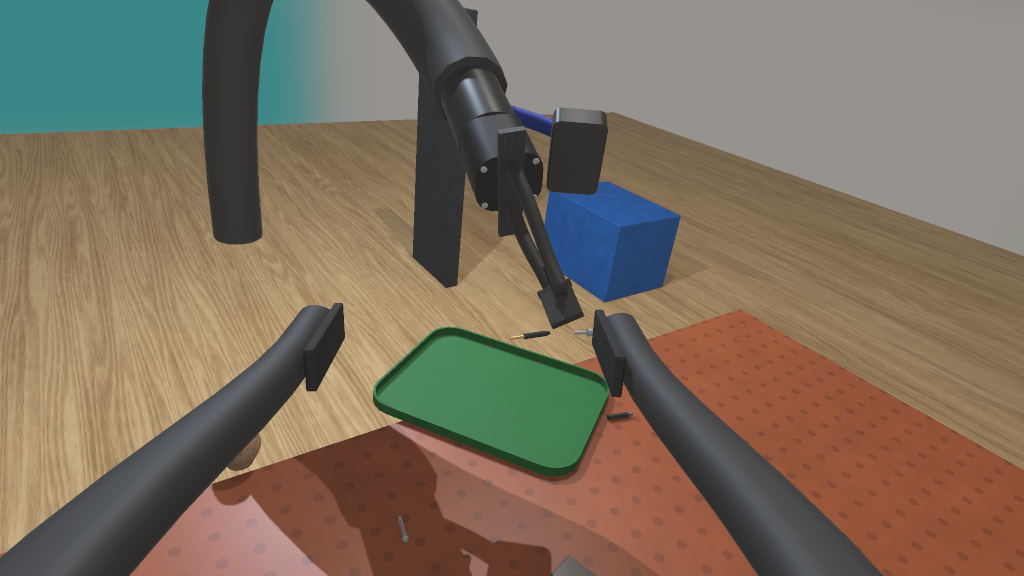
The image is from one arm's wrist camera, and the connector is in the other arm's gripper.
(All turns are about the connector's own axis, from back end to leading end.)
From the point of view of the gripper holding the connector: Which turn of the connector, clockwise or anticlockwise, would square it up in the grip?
anticlockwise
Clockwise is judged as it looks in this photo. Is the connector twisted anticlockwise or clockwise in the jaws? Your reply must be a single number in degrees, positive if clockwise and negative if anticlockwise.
-20
